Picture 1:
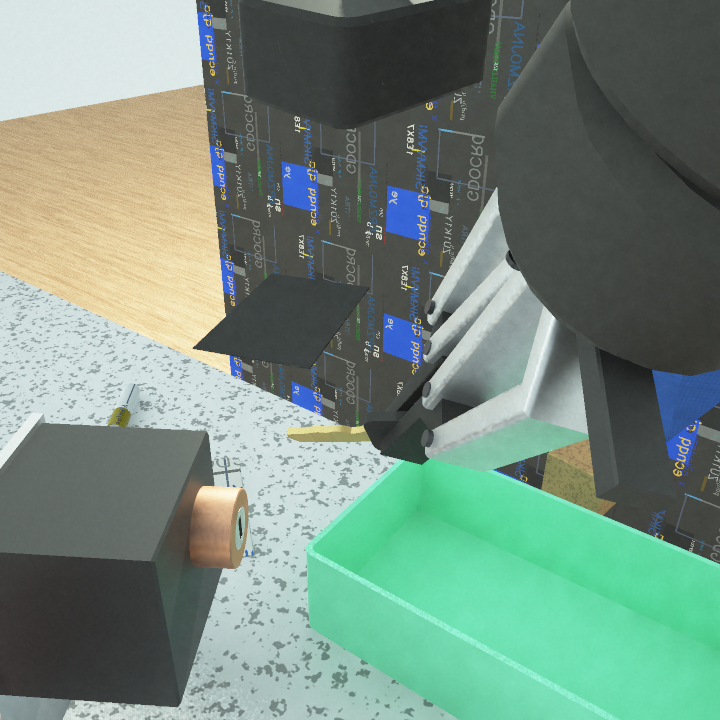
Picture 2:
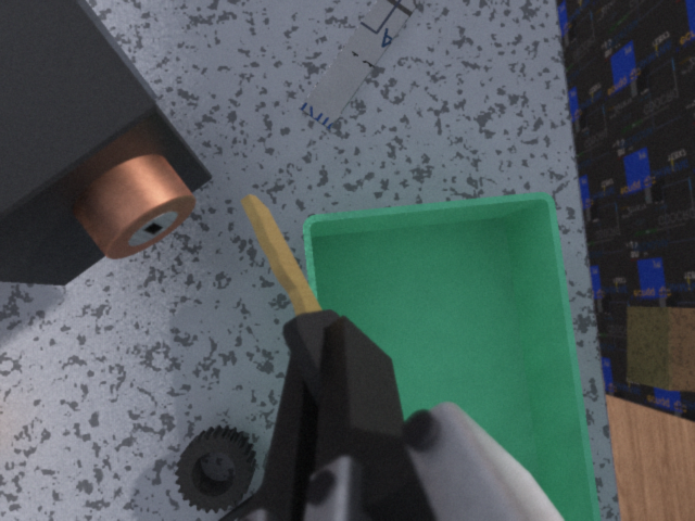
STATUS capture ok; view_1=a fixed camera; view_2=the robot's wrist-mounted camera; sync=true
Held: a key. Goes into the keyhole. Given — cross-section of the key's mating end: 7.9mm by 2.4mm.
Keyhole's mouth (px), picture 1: [240, 528]
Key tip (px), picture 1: [288, 433]
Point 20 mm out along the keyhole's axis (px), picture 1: [301, 531]
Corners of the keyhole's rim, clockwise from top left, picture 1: [240, 514], [242, 534], [240, 541], [238, 521]
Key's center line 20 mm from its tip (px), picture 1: [344, 432]
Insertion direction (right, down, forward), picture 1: [-1.00, -0.04, 0.05]
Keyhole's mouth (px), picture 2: [153, 228]
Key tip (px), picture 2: [247, 198]
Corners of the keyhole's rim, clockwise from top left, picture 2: [142, 230], [153, 222], [163, 227], [153, 234]
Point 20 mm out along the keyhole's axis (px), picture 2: [202, 291]
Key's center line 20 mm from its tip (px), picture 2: [290, 279]
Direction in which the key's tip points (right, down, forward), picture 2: [-0.47, -0.85, 0.23]
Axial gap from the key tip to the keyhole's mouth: 13.2 mm
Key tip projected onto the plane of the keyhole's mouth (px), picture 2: [209, 149]
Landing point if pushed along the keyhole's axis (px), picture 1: [249, 431]
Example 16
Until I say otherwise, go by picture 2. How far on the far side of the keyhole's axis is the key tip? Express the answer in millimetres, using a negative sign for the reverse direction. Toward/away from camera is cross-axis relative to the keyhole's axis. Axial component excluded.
-23.9
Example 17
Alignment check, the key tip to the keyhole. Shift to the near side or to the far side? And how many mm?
23.9 mm to the far side
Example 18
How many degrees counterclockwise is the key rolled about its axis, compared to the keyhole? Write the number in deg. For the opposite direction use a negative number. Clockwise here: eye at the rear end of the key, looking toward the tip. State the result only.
25
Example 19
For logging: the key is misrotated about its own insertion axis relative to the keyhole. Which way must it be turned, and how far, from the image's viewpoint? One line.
clockwise 25 degrees
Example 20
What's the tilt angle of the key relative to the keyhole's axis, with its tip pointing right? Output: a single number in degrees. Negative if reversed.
11
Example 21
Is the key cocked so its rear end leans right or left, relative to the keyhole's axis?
Left
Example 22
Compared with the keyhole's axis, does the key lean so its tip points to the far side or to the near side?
Far side
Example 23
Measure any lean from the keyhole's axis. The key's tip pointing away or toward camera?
away
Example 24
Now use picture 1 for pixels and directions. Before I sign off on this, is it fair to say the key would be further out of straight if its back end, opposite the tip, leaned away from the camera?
No
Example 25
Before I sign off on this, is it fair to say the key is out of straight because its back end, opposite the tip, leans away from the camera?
No
